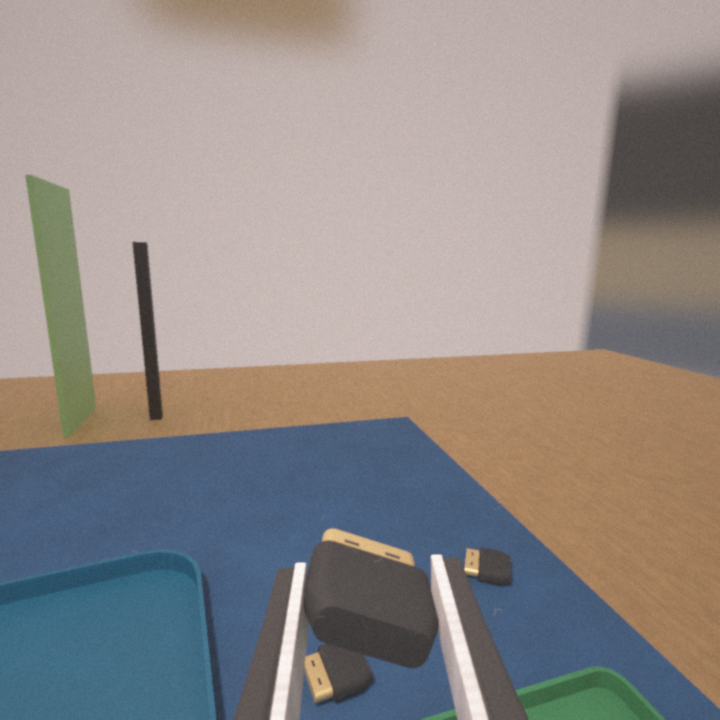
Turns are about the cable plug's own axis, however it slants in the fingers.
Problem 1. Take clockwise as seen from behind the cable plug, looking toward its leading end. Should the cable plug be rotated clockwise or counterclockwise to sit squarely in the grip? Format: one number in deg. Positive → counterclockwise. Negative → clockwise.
22.4
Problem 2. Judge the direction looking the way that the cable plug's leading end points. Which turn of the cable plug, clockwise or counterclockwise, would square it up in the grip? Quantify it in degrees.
Counterclockwise, 22.4 degrees
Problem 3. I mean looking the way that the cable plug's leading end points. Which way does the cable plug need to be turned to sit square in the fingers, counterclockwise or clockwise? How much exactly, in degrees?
Counterclockwise, 22.4 degrees
